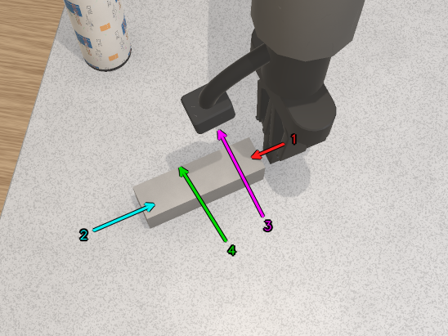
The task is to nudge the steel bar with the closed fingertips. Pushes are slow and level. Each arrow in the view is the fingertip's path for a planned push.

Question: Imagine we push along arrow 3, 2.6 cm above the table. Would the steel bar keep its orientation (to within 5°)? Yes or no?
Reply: No

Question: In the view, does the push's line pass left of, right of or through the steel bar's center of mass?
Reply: Right of it

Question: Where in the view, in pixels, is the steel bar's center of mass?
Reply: (199, 183)

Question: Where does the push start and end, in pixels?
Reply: From (262, 216) to (219, 131)
